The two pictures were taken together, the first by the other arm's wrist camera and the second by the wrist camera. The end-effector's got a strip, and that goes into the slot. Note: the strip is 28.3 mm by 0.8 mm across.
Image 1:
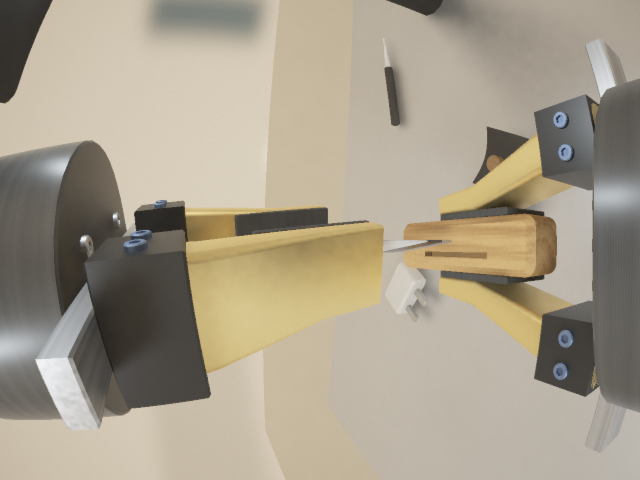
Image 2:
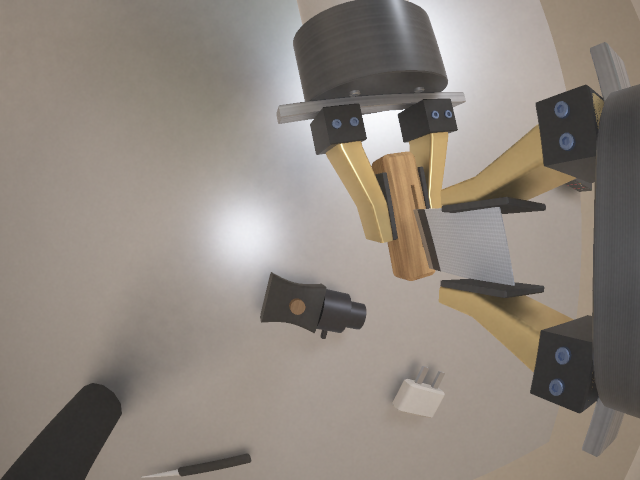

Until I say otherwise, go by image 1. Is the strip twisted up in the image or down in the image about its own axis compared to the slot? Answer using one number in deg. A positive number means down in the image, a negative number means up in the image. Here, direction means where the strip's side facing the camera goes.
-7
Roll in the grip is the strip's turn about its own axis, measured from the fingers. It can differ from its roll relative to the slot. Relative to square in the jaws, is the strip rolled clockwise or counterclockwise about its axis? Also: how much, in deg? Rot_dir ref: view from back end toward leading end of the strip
Counterclockwise, 21 deg
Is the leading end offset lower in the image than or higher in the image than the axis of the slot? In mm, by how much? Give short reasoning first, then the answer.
Leading end at (424, 246), slot at (452, 254)
Gap along the axis ≈ 3.6 mm
Pushed straight in, it lands at (431, 246)
Its miss has a component of 8.0 px up in the image
Scale that way ≈ 2.91 px/mm
Offset = 8.0 / 2.91 = 2.7 mm
Answer: Higher, 2.7 mm
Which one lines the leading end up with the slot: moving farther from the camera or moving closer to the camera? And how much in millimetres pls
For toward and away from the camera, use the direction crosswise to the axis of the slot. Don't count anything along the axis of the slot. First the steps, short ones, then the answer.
Image 1: leading end at (424, 246), slot at (452, 254)
Image 2: leading end at (422, 239), slot at (418, 216)
Let g be the gap along the axis, d the offset away from image 1's camera, and s the offset downward in image 1
s ≈ -2.8 mm
In image 1 it looks 9.9 mm out along the axis: 0.7 g + 0.72 d + 0.01 s = 9.9
In image 2 it looks 10.7 mm across the axis (down is positive): 0.99 d - 0.12 s = 10.7
Solving: g = 3.4 mm, d = 10.5 mm
Answer: Closer, 10.5 mm
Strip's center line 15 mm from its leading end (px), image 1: (388, 246)
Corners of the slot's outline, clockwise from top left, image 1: (424, 251), (486, 252), (486, 258), (424, 255)
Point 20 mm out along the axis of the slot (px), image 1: (405, 255)
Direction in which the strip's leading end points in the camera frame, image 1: [0.94, 0.00, 0.34]
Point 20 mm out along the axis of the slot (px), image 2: (441, 213)
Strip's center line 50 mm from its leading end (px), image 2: (496, 248)
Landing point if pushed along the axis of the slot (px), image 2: (418, 239)
